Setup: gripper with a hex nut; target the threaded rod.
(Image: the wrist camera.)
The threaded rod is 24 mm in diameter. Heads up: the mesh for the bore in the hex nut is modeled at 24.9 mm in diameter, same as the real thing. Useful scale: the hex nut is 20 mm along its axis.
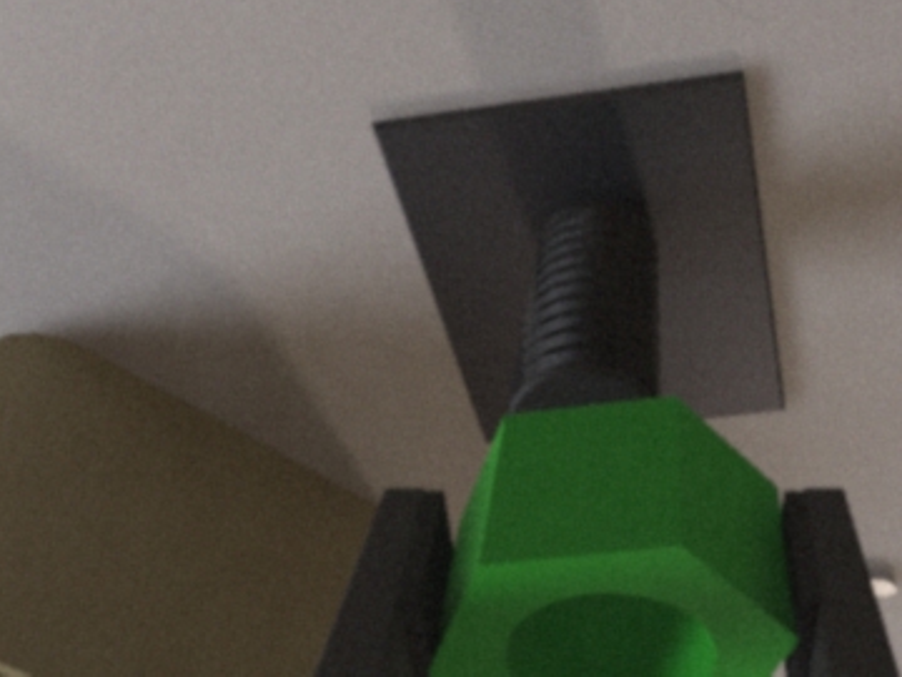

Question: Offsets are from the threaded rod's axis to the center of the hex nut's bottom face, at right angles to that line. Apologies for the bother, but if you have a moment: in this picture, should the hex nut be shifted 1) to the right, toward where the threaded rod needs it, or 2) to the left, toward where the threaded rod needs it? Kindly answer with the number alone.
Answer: 2
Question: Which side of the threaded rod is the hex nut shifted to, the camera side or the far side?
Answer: The camera side, 2.1 mm.
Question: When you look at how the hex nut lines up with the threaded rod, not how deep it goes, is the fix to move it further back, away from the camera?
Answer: Yes
